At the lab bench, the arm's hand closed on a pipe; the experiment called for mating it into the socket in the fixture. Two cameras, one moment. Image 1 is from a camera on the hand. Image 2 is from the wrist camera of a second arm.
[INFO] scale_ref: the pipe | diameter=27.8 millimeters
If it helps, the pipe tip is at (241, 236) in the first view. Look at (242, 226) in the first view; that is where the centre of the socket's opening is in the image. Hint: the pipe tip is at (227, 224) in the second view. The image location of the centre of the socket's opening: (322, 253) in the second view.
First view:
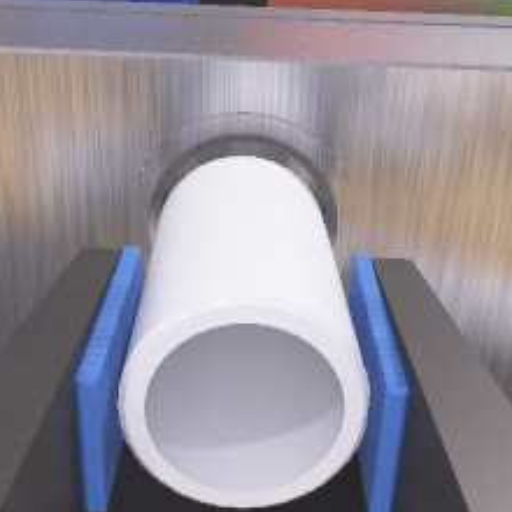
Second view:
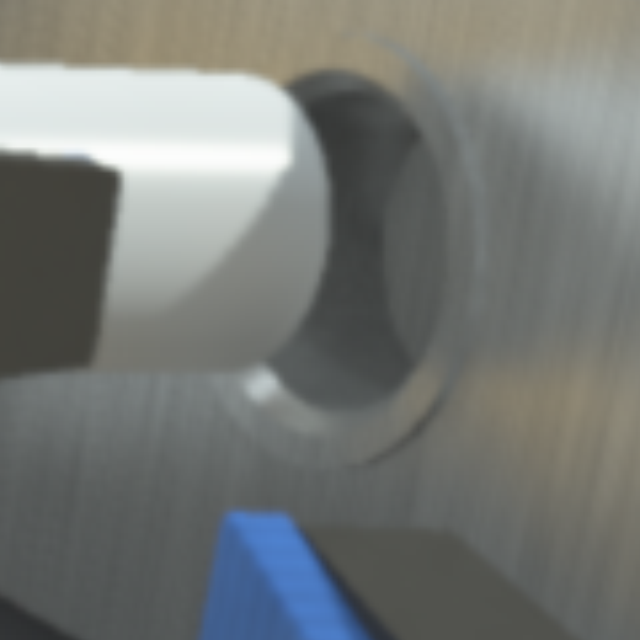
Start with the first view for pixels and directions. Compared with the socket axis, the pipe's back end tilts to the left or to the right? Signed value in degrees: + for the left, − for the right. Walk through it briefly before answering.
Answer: Tip at (241, 236)
50 mm back along its center line: (244, 399)
If it were straight, that would be at (232, 410)
The difference has a component of 11.7 px to the right
At about 8.89 px/mm, that's 11.7 / 8.89 = 1.3 mm
Its back end leans asin(1.3 / 50) = 1° that way, so its tip points to the left
Answer: -1

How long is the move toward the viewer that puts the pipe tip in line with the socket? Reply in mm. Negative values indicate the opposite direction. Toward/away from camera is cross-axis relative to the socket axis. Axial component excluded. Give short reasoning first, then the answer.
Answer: The first view: tip at (241, 236), socket at (242, 226)
The second view: tip at (227, 224), socket at (322, 253)
Let g be the gap along the axis, d the offset away from the first view's camera, and s the offset to the right in the first view
s ≈ -0.2 mm
In the first view it looks 1.7 mm out along the axis: 0.38 g + 0.92 d = 1.7
In the second view it looks 8.5 mm out along the axis: 0.78 g + 0.16 d - 0.61 s = 8.5
Solving: g = 11.3 mm, d = -2.8 mm
Answer: -2.8

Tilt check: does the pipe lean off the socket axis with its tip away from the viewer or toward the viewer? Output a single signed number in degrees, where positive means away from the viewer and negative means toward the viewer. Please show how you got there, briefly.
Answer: If it were straight, the pipe would be seen about 23° from end-on
It's seen about 21° from end-on
Its back end leans 23 - 21 = 2° toward the viewer, so its tip points away from the viewer
Answer: 2
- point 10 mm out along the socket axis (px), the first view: (241, 248)
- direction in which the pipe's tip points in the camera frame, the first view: [-0.02, -0.41, 0.91]
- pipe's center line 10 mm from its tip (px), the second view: (140, 223)
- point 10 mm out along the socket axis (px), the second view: (235, 254)
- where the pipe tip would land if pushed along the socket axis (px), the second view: (326, 223)
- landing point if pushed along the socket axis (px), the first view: (242, 211)

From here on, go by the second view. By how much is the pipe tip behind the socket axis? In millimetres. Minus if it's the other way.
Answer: -0.5
